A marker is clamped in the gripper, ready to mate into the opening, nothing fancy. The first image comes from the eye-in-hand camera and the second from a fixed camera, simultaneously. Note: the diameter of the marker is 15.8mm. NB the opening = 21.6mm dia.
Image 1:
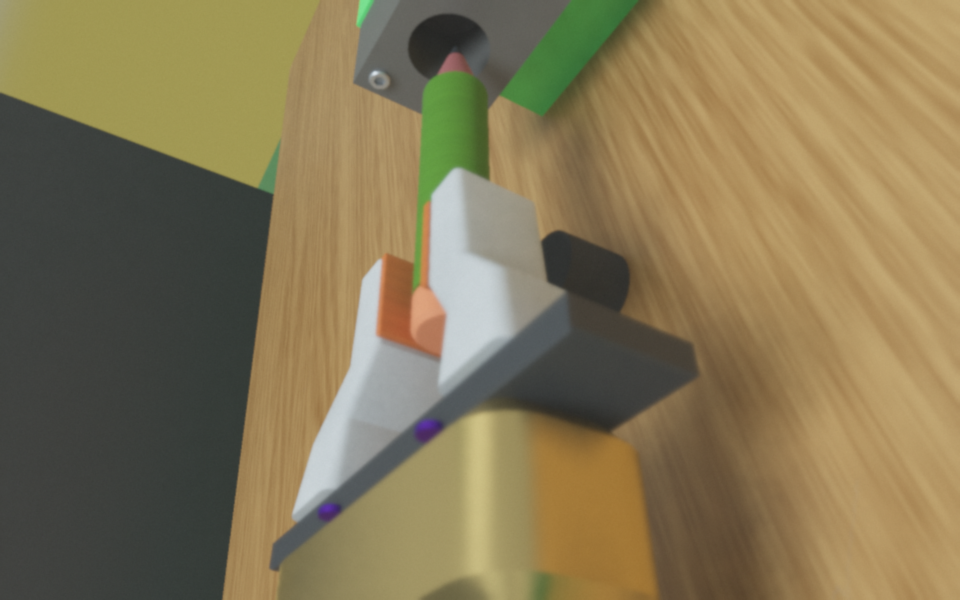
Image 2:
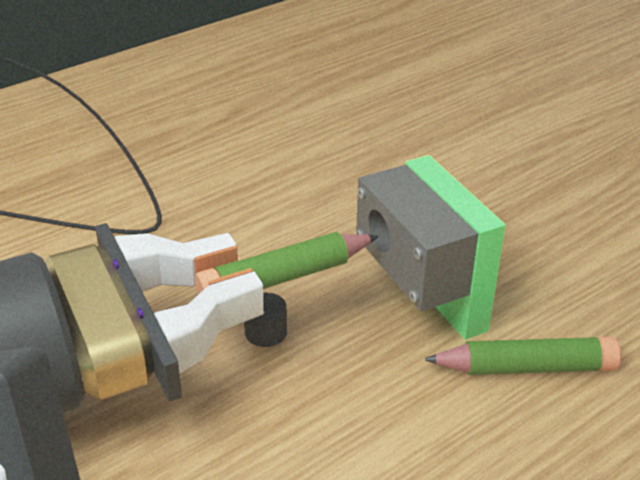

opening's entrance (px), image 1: (449, 50)
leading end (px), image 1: (456, 49)
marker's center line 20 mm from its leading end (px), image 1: (455, 98)
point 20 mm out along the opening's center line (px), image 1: (448, 99)
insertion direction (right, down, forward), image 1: [-0.02, -0.80, 0.60]
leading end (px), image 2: (377, 236)
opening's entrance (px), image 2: (379, 231)
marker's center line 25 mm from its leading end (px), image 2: (330, 250)
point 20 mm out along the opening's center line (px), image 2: (342, 242)
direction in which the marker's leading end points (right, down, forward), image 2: [0.90, -0.27, 0.35]
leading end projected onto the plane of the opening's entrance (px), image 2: (381, 235)
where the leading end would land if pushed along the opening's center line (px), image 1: (456, 43)
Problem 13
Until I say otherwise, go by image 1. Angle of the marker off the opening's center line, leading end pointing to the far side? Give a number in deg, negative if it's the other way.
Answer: 0
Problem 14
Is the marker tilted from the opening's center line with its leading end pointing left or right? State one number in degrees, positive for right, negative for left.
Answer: 0
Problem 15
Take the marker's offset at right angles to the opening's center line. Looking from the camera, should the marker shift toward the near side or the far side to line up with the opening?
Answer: Far side
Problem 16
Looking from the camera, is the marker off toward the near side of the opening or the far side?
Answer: Near side
